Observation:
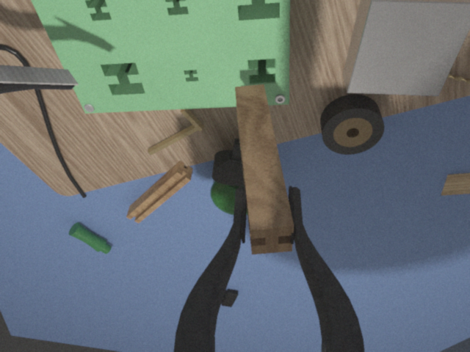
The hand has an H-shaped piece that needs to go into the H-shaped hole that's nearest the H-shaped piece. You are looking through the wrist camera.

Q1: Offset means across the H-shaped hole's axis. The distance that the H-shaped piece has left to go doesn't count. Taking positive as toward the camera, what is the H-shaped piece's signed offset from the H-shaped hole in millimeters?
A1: +2.9 mm
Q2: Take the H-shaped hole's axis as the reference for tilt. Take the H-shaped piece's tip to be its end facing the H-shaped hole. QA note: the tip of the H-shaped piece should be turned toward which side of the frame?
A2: Right
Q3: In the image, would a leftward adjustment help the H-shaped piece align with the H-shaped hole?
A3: No
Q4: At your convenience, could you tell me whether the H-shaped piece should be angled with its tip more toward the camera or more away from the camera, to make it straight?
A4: Toward
